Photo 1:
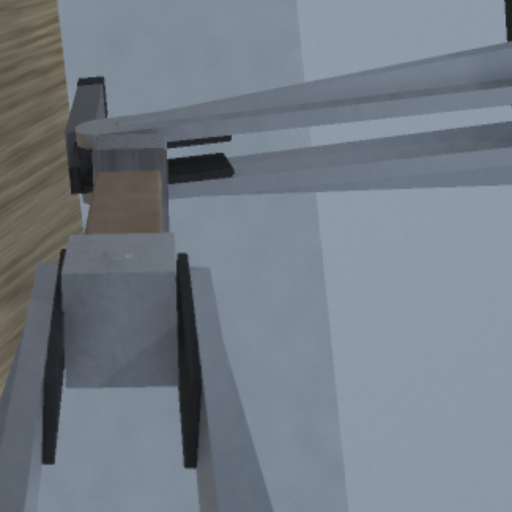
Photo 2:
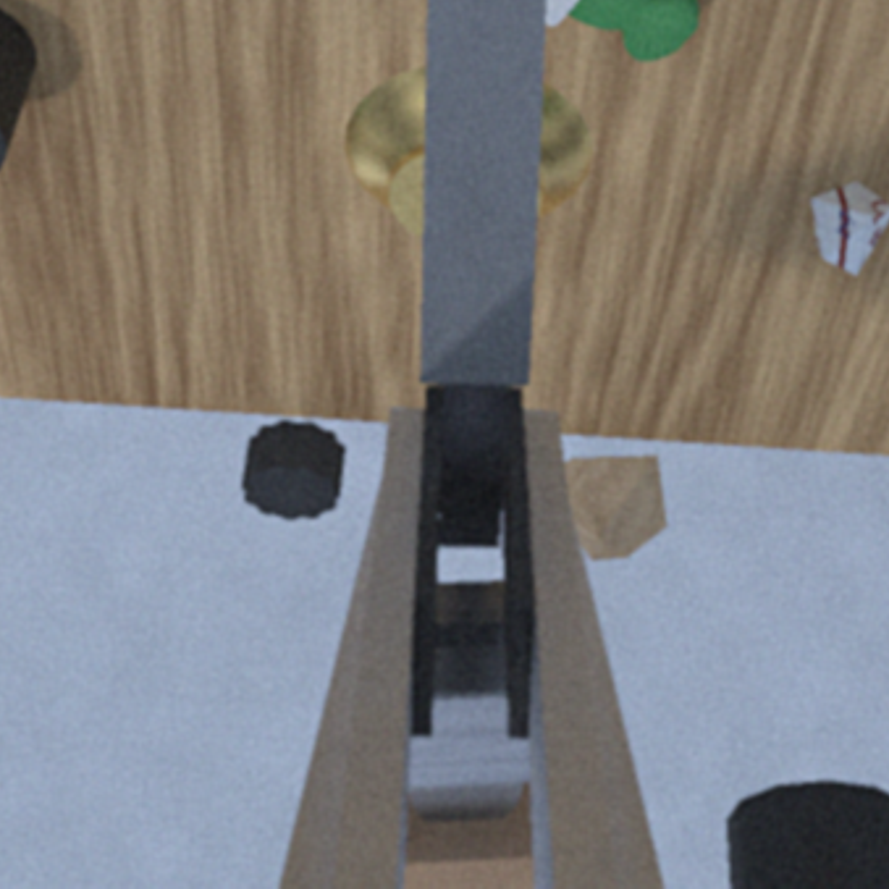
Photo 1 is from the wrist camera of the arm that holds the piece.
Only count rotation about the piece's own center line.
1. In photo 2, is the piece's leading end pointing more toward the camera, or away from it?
toward

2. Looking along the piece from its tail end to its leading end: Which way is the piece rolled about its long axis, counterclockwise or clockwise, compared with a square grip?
counterclockwise

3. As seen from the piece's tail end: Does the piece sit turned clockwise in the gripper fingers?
no

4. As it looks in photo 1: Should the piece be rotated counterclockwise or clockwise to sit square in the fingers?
clockwise
